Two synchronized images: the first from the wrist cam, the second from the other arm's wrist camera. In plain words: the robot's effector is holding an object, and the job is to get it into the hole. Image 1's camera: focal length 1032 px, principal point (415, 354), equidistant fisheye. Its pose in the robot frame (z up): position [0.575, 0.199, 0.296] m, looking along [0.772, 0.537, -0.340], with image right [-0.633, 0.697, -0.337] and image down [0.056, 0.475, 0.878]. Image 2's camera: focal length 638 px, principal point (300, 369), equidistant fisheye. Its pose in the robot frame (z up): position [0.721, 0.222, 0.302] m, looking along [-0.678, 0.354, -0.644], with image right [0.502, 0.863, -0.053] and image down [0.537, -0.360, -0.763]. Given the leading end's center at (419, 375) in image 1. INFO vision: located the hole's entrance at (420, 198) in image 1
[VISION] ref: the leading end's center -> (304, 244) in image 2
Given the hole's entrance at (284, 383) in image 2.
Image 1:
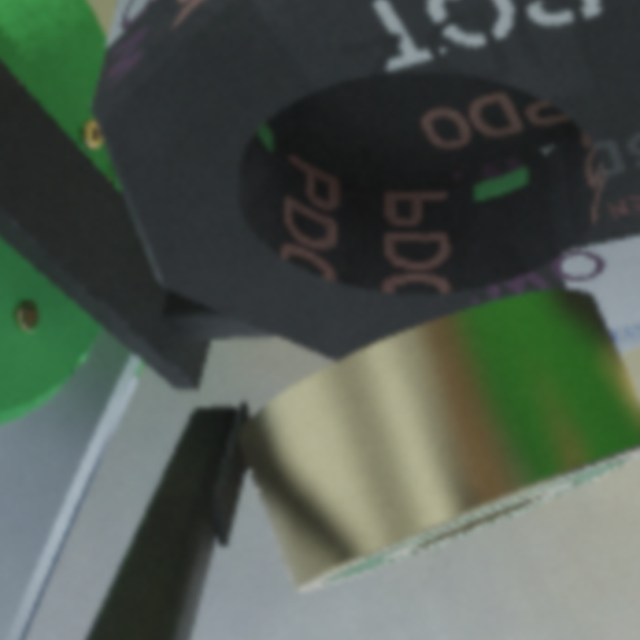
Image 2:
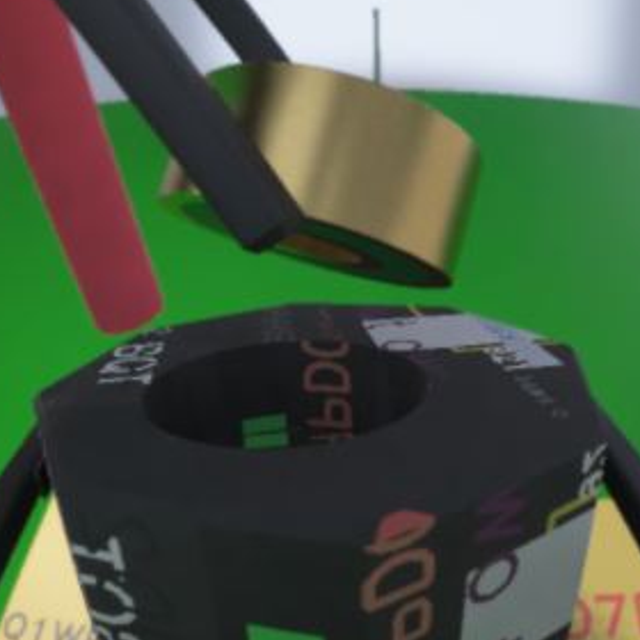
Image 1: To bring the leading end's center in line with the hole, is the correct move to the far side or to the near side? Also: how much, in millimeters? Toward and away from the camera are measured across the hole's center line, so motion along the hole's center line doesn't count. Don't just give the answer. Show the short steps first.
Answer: Image 1: leading end at (419, 375), hole at (420, 198)
Image 2: leading end at (304, 244), hole at (284, 383)
Let g be the gap along the axis, d the offset away from image 1's camera, and s the offset to the right in image 1
s ≈ -0.1 mm
In image 1 it looks 18.1 mm out along the axis: 0.8 g + 0.59 d = 18.1
In image 2 it looks 3.8 mm across the axis (right is positive): 0.94 d + 0.35 s = 3.8
Solving: g = 19.6 mm, d = 4.1 mm
So: near side, 4.1 mm
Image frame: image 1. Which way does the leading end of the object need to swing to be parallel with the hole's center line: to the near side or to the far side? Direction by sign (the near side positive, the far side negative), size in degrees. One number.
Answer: -14
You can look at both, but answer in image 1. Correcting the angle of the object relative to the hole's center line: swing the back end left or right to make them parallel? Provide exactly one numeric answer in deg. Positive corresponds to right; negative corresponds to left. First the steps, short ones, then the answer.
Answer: Leading end at (419, 375)
10 mm back along its center line: (455, 465)
If it were straight, that would be at (419, 466)
The difference has a component of 36.9 px right
At about 10.01 px/mm, that's 36.9 / 10.01 = 3.7 mm
Its back end leans asin(3.7 / 10) = 22° that way, so its leading end points left
So: -22
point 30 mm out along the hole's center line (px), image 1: (419, 455)
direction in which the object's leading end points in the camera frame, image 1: [-0.37, -0.90, 0.22]
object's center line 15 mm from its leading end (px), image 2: (335, 139)
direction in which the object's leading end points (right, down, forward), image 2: [-0.28, 0.96, 0.04]
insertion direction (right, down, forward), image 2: [0.06, 0.94, 0.33]
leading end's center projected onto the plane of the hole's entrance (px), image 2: (312, 385)
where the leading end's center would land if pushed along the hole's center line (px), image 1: (419, 220)
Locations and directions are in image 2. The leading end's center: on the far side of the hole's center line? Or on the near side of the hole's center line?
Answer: near side
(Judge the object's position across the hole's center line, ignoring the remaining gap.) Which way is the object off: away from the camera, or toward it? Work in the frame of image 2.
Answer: toward
